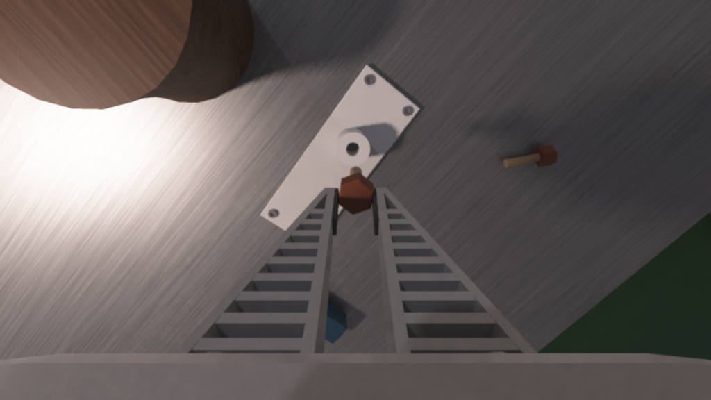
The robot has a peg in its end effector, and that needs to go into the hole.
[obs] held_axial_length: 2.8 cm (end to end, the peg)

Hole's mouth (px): [353, 149]
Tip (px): [355, 172]
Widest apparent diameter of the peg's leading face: 12 px
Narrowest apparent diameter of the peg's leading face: 12 px
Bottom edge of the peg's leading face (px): [355, 178]
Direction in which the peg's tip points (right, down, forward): [0.00, -0.36, 0.93]
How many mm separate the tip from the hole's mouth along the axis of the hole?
Hard to tell from nearly end-on: about 40 to 58 mm. A side view would help.
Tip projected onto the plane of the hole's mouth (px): [349, 152]
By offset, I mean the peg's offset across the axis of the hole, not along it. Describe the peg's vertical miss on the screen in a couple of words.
Too far down
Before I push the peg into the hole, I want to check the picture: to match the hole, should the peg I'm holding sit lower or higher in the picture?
higher
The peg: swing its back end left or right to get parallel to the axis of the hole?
Right
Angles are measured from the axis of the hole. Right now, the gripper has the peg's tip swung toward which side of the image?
Right
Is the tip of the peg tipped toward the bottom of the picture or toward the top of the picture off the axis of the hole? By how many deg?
3 degrees up
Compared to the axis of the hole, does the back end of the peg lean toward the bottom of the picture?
Yes
